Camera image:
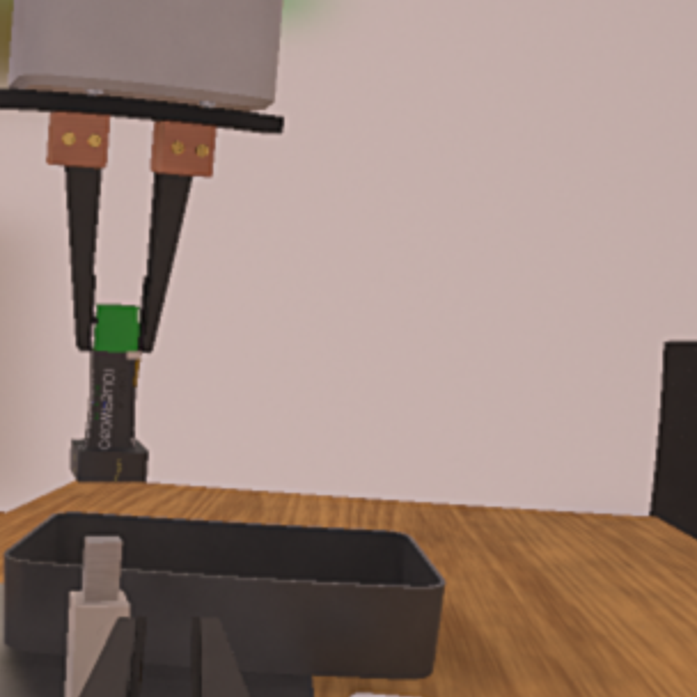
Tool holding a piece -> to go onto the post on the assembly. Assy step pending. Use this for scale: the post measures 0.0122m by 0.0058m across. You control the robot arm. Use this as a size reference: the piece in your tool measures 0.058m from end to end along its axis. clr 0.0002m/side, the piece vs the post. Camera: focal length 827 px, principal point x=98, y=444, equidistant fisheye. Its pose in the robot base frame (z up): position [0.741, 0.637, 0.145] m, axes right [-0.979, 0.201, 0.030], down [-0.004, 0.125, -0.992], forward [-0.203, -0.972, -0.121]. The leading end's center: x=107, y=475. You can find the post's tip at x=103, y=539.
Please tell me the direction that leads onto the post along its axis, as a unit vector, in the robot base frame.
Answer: [0.00, -0.14, -0.99]

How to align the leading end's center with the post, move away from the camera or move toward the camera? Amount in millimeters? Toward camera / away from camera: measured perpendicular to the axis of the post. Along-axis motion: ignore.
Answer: Hard to tell from this view: somewhere between 5.0 mm toward and 5.0 mm away. A closer look or another angle would help.

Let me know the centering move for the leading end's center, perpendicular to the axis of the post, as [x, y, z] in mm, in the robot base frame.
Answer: [0.0, 0.0, 0.0]

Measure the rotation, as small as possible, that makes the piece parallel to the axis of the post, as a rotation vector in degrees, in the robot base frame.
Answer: [0, 0, 0]

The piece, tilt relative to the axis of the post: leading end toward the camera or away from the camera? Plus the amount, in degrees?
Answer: 0°

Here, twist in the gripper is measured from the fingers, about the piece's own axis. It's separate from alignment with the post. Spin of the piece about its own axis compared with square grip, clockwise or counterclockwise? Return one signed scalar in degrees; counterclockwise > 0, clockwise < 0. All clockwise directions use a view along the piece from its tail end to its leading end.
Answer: 0

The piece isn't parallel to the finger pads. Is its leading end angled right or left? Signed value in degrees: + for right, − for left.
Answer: 0
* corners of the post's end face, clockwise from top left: x=84, y=537, x=118, y=536, x=122, y=542, x=87, y=543
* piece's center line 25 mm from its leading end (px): x=111, y=404
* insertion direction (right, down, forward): [-0.06, 0.97, 0.25]
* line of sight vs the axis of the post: 69°

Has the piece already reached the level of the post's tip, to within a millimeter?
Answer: no
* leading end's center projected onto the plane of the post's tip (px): x=103, y=539
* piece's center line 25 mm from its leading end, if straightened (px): x=111, y=404
